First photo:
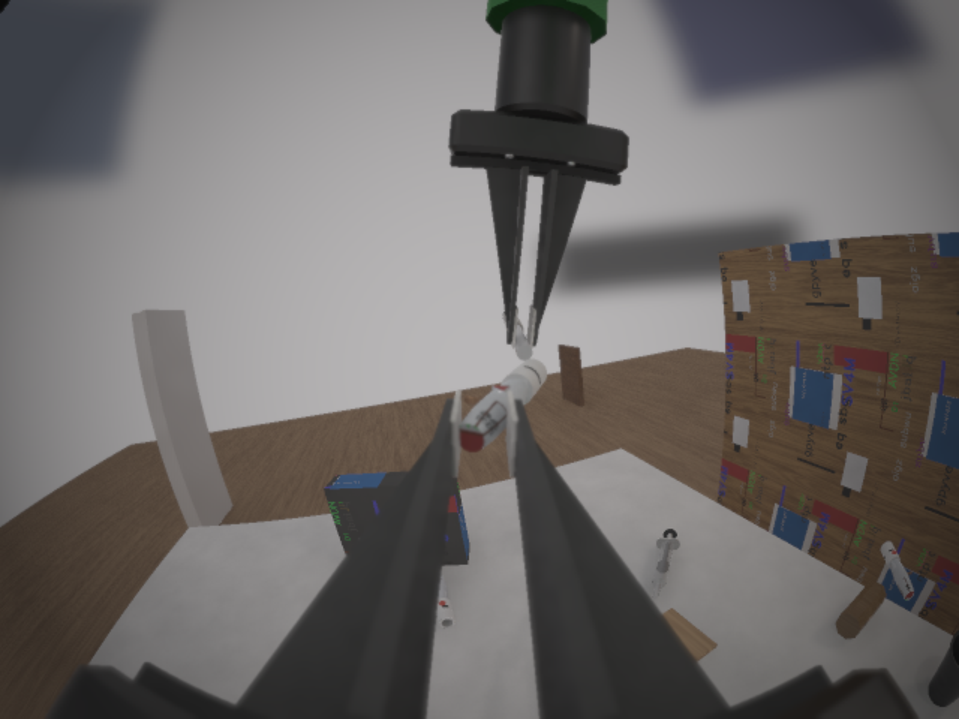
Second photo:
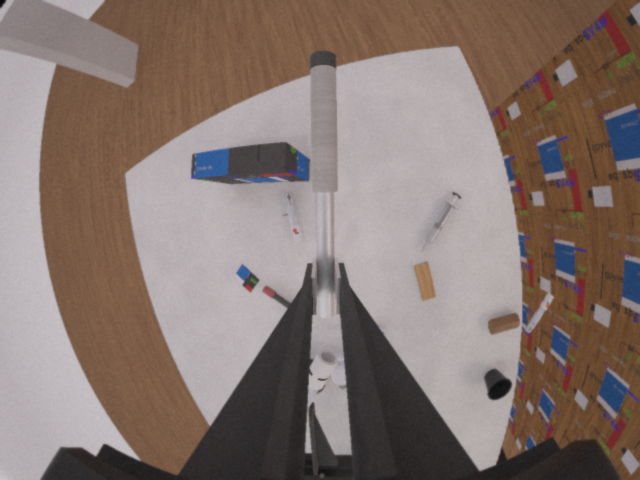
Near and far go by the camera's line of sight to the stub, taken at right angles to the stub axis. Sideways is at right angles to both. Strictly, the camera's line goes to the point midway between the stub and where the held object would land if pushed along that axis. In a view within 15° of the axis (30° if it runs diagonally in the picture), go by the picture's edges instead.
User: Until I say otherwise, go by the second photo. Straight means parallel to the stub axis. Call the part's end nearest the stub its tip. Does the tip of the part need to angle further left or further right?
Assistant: Further left
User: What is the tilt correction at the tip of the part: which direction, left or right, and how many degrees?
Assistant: Left, 22°
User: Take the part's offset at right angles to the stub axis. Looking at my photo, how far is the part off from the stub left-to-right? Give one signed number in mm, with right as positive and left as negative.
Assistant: +0.9 mm
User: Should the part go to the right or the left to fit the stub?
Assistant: It should go to the left.
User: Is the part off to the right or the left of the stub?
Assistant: It's off to the right.
